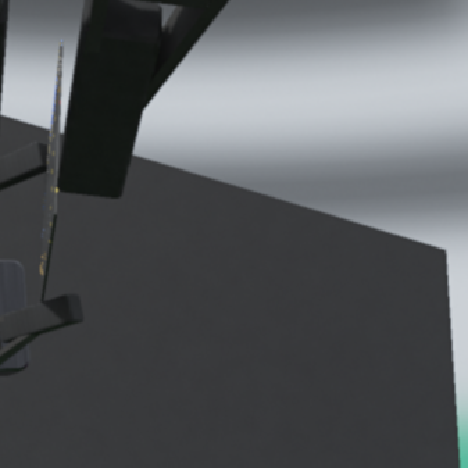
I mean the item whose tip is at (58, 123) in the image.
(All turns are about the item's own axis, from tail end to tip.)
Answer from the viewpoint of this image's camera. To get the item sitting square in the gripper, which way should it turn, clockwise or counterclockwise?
Counterclockwise
